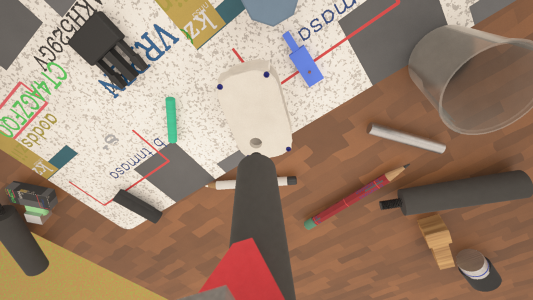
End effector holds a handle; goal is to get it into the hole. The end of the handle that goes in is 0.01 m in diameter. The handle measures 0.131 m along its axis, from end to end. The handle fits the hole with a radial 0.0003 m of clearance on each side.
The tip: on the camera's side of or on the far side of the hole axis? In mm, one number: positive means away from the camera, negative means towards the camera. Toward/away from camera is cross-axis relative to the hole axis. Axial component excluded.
-2.7
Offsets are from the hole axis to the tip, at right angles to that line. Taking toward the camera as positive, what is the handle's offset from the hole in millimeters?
2.7 mm
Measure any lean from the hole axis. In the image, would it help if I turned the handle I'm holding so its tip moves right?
Yes
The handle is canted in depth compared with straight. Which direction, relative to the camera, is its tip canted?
Away from the camera
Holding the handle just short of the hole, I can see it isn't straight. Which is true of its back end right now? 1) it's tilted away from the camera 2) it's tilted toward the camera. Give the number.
2
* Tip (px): (256, 157)
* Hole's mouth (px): (255, 143)
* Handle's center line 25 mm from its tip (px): (256, 174)
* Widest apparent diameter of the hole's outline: 13 px
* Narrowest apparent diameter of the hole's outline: 10 px
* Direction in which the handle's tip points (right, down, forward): [-0.06, -0.44, 0.89]
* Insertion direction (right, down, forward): [0.04, -0.58, 0.81]
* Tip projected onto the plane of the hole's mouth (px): (258, 140)
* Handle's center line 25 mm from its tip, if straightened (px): (253, 178)
